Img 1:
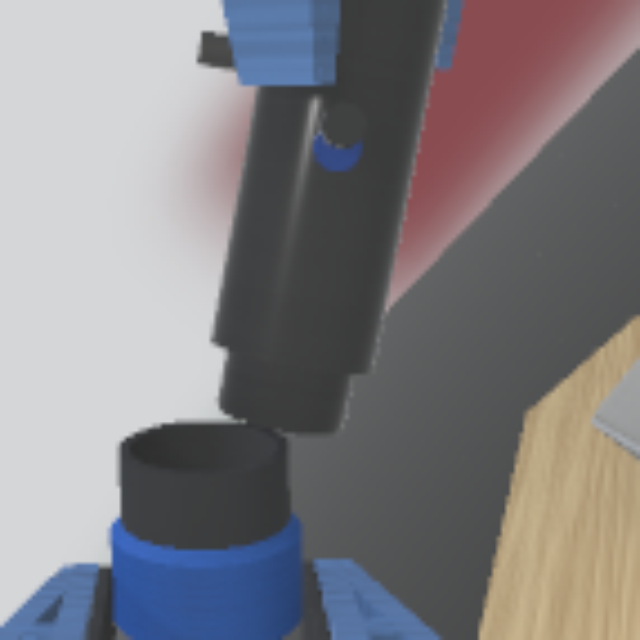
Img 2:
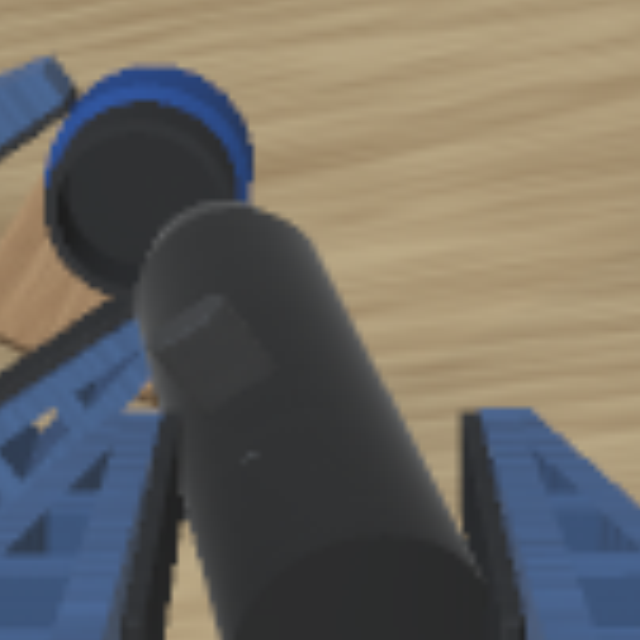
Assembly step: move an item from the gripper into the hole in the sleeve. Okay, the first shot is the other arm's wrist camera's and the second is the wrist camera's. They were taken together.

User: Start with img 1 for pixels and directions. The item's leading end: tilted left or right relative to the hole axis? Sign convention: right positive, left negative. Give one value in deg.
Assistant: -11

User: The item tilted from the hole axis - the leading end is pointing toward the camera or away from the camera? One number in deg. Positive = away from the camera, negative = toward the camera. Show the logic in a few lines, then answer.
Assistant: If it were straight, the item would be seen about 73° from end-on
It's seen about 80° from end-on
Its rear end leans 80 - 73 = 7° away from the camera, so its leading end points toward the camera
Final answer: -7

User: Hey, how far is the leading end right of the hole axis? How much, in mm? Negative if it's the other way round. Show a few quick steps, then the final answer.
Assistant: Leading end at [279, 419], hole at [203, 446]
Gap along the axis ≈ 2.0 mm
Pushed straight in, it lands at [279, 433]
Its miss has a component of 76.3 px right
Scale that way ≈ 7.79 px/mm
Offset = 76.3 / 7.79 = 9.8 mm
Final answer: +9.8

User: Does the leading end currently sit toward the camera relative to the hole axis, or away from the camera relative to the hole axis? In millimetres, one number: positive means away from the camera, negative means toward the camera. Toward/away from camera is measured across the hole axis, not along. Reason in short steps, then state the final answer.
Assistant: Img 1: leading end at [279, 419], hole at [203, 446]
Img 2: leading end at [219, 264], hole at [138, 211]
Let g be the gap along the axis, d the offset away from img 1's camera, and s the offset to the right in img 1
s ≈ 9.8 mm
In img 1 it looks 3.2 mm out along the axis: 0.95 g + 0.32 d - 0.01 s = 3.2
In img 2 it looks 3.0 mm out along the axis: 0.31 g - 0.74 d + 0.6 s = 3.0
Solving: g = 1.9 mm, d = 4.7 mm
Final answer: +4.7
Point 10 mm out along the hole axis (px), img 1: [201, 369]
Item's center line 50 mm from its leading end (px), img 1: [354, 26]
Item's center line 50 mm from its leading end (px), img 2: [307, 497]
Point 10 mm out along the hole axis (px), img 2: [130, 238]
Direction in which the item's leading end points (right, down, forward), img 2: [-0.18, -0.35, 0.92]
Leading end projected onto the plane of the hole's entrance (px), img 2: [220, 258]

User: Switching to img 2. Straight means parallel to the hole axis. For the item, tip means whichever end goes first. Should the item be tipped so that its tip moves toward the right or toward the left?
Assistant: Its tip should move toward the right.

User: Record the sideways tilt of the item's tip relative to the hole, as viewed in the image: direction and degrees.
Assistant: Left, 13°
